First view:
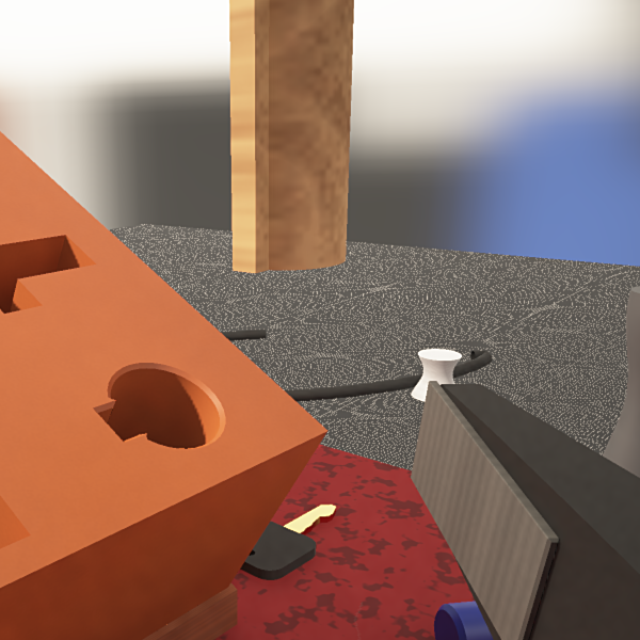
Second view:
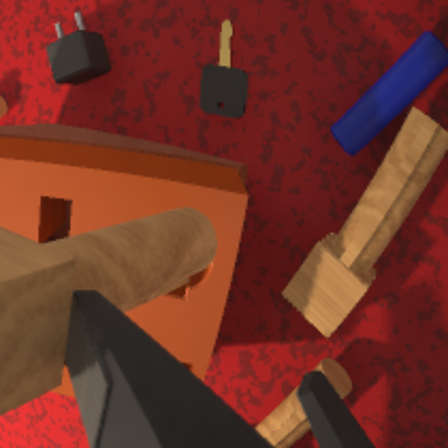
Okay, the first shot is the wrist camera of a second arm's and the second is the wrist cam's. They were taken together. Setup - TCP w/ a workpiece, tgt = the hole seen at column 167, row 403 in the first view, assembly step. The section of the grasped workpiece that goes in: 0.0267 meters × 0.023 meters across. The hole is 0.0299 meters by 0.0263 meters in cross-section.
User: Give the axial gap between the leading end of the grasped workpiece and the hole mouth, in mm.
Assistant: 36 mm

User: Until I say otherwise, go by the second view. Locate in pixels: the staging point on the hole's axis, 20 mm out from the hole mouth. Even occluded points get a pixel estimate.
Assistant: (179, 277)

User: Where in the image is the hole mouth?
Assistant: (181, 260)

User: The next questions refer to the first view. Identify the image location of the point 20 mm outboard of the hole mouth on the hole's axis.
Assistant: (197, 335)

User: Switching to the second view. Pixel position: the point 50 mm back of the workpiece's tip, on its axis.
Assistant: (97, 272)

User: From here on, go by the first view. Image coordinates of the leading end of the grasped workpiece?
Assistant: (290, 260)

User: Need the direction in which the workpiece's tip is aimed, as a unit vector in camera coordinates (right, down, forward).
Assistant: [0.06, 0.94, 0.34]

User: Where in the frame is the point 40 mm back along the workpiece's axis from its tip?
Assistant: (292, 57)

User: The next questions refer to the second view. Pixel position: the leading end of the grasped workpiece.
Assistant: (188, 240)

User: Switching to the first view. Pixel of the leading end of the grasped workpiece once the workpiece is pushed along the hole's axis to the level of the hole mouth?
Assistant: (229, 383)

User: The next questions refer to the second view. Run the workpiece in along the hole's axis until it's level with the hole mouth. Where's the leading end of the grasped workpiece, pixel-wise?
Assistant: (190, 214)

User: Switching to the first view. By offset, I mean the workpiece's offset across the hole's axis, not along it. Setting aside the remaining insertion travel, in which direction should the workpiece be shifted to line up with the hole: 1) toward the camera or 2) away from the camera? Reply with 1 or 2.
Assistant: 1

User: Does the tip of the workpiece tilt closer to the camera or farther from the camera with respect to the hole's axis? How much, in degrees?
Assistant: Closer, 16 degrees

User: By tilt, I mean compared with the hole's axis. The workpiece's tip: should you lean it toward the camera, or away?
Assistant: away

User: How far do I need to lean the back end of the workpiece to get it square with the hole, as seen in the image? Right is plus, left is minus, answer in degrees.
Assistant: 25°

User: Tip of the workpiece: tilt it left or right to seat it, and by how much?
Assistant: Left by 25°
